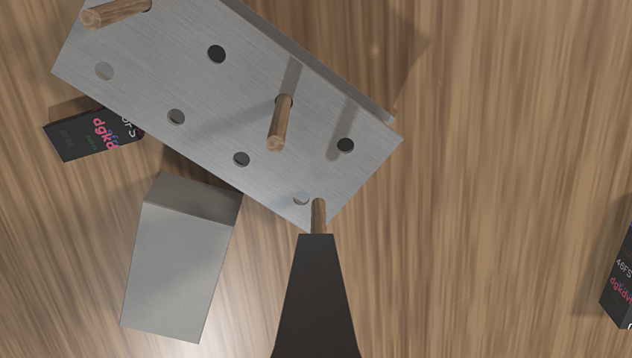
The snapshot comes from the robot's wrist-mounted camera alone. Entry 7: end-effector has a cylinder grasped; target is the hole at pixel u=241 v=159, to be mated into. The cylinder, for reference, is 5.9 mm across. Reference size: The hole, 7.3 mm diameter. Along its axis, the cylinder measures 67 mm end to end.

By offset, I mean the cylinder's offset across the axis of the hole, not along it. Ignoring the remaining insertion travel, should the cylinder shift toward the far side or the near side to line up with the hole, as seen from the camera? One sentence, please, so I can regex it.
It should shift toward the near side.
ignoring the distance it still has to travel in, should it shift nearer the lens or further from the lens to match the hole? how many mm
nearer the lens, 8 mm
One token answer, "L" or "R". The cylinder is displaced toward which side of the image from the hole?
R
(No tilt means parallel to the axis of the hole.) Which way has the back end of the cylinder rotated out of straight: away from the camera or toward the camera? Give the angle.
Toward the camera, 2°
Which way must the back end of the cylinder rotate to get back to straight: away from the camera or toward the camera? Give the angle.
Away from the camera, 2°
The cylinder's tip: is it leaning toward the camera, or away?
away
